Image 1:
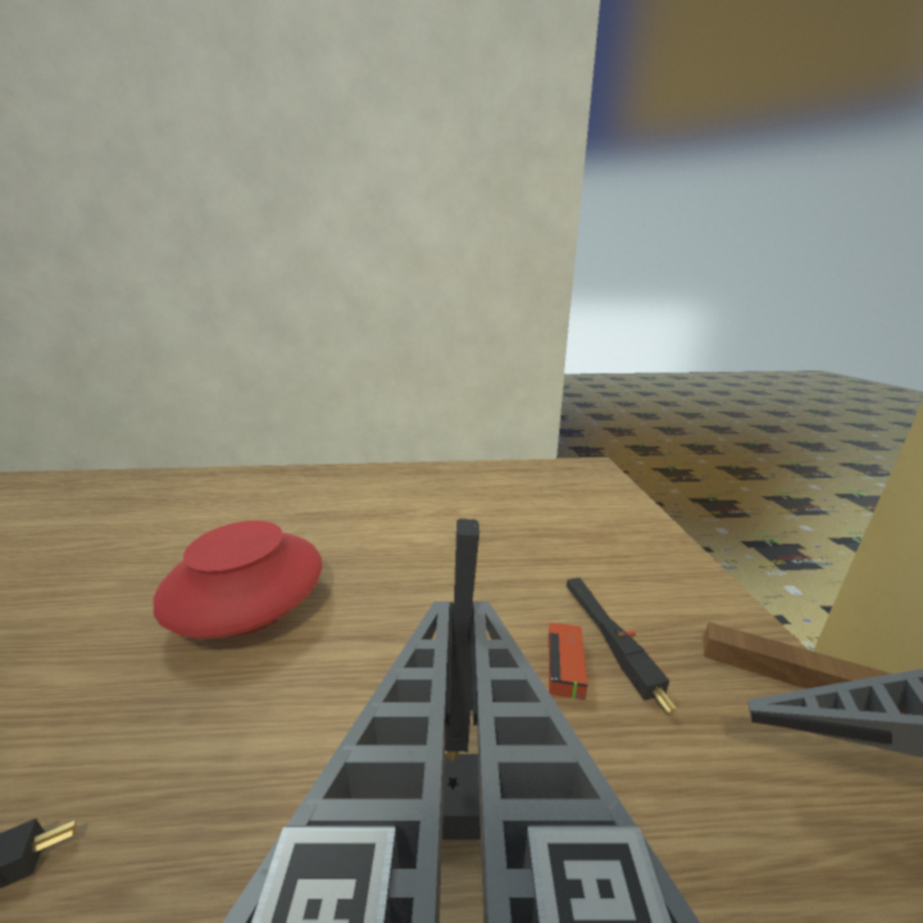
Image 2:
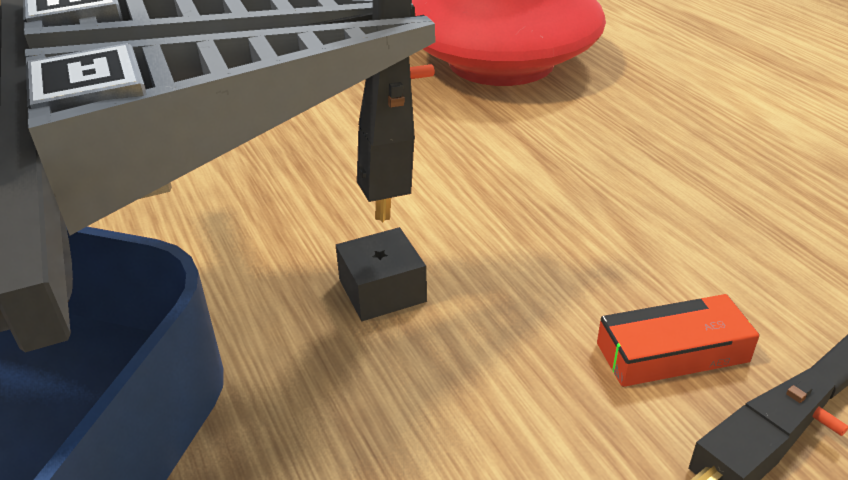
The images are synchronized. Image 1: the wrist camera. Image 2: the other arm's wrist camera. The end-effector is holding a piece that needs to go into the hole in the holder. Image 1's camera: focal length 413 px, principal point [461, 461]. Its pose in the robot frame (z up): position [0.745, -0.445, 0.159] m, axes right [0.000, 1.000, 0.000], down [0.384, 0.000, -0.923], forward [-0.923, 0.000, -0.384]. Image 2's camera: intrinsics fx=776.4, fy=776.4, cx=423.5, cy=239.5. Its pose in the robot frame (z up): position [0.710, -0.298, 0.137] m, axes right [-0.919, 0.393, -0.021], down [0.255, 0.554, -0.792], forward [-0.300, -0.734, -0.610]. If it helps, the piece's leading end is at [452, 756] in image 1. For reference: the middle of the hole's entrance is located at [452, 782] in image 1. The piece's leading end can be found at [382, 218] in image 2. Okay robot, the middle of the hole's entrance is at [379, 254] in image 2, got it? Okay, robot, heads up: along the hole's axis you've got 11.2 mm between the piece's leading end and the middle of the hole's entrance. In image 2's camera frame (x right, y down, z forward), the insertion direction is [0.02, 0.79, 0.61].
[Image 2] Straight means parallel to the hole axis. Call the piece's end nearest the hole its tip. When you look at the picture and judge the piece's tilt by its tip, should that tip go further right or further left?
The tip should go further right.

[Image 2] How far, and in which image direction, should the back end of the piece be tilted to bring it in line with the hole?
5.0° to the left

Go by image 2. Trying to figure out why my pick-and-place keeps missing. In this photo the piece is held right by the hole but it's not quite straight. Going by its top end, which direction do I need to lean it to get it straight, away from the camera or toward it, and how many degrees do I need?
Away from the camera, 1.7°

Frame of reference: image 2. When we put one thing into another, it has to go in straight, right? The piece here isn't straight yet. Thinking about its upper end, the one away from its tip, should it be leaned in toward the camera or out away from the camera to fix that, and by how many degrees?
Out away from the camera, 1.7 degrees.

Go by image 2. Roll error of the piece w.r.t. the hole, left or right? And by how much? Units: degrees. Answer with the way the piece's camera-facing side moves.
0.0°
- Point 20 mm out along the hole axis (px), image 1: [452, 741]
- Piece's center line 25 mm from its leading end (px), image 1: [456, 694]
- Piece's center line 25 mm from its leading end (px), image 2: [386, 131]
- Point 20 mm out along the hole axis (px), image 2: [375, 190]
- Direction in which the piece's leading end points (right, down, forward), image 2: [-0.07, 0.78, 0.63]
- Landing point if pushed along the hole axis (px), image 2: [384, 253]
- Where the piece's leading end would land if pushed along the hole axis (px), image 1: [452, 778]
